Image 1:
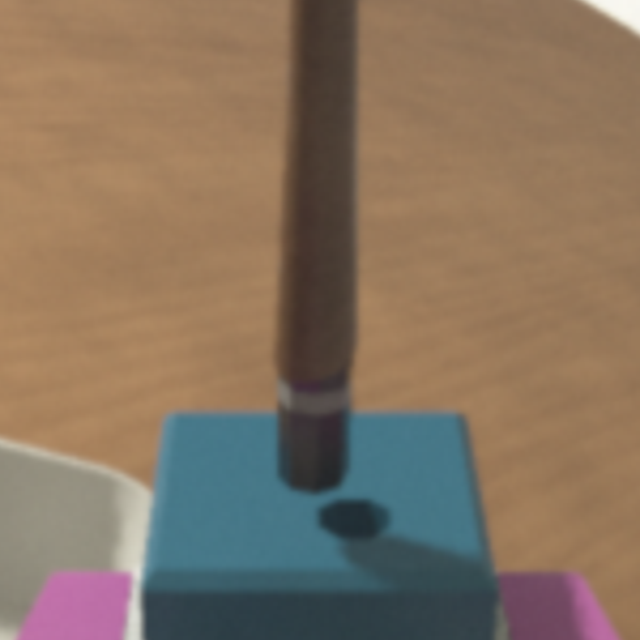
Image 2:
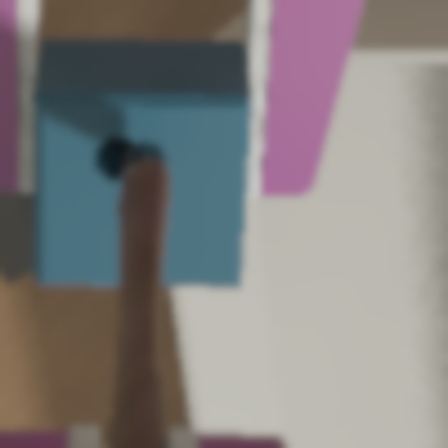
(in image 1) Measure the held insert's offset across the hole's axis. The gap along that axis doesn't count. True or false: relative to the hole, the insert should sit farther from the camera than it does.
True
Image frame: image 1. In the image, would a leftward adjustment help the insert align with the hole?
No
